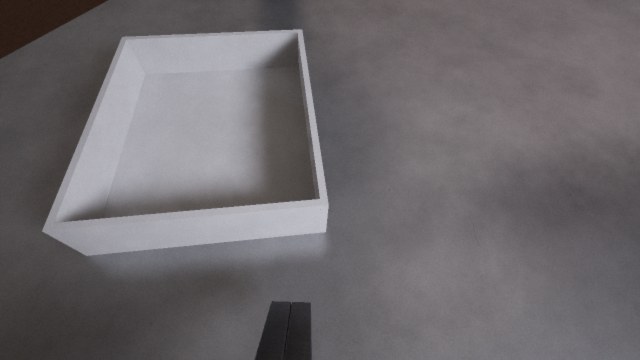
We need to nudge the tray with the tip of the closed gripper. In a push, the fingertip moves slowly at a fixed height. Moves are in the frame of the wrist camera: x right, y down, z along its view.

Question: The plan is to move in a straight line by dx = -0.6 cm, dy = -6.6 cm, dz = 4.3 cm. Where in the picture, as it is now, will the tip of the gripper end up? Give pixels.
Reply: (288, 168)

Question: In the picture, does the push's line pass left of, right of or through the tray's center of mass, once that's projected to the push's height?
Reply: Right of it

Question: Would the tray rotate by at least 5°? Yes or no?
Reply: Yes

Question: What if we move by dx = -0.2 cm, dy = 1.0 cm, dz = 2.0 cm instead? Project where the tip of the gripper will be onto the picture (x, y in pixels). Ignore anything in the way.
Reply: (290, 313)

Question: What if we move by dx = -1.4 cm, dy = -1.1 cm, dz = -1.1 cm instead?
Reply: (255, 297)

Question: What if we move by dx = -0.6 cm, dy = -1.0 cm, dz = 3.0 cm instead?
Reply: (285, 269)
